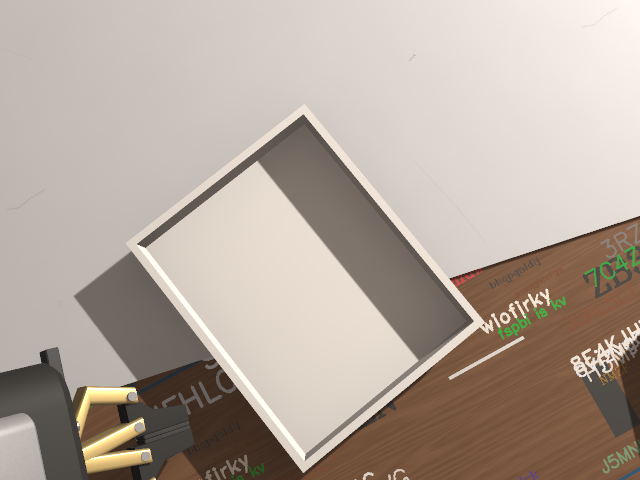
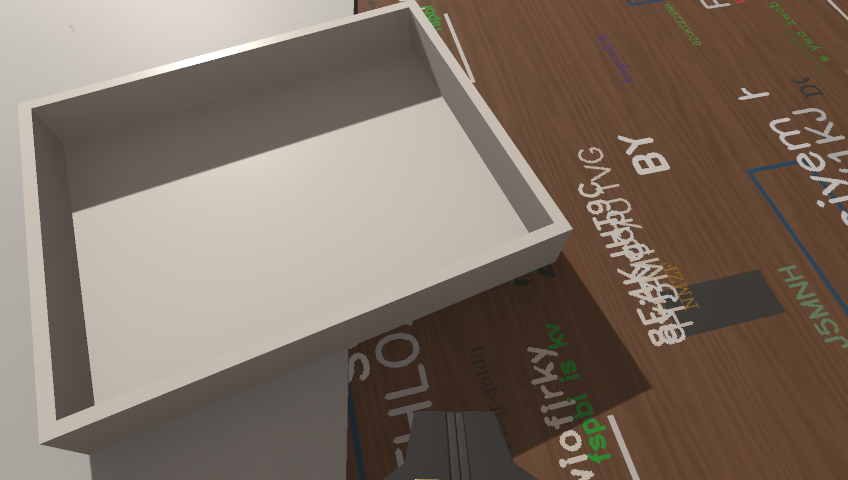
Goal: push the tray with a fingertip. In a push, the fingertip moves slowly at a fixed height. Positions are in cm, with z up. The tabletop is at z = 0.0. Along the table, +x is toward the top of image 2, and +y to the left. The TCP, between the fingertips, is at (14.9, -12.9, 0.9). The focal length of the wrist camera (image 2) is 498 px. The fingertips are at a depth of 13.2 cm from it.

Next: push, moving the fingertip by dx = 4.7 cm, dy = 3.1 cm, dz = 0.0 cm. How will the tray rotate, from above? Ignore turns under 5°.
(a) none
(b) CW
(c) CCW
a

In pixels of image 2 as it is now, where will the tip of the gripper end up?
(350, 268)

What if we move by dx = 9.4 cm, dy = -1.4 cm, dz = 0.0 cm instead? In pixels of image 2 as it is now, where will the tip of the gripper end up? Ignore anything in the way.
(485, 150)

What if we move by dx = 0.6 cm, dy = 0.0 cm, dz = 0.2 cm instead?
(453, 401)
